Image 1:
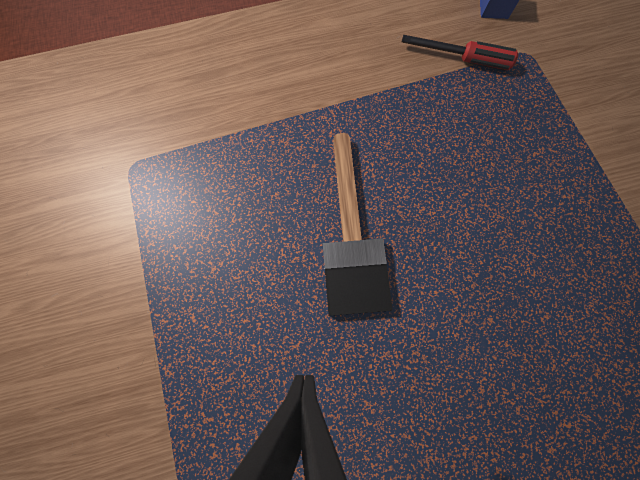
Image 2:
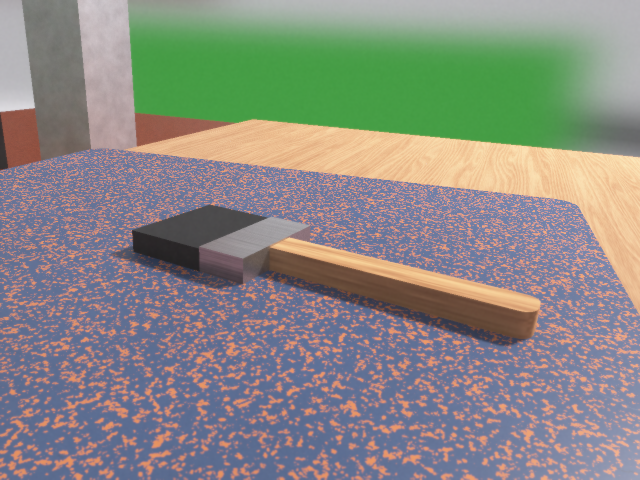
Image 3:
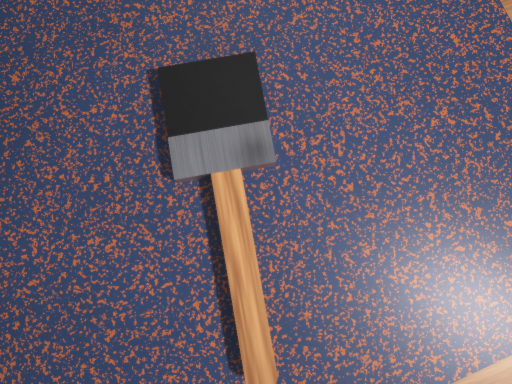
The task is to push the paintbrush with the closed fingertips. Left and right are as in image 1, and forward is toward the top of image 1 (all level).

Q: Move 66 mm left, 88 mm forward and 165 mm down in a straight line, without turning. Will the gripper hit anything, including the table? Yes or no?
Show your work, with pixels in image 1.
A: Path of the gripper's tip: (304, 400) to (254, 267)
Height above the table: 163 mm to -2 mm
After 192 mm, a finger hits the table at (251, 280).
Answer: Yes
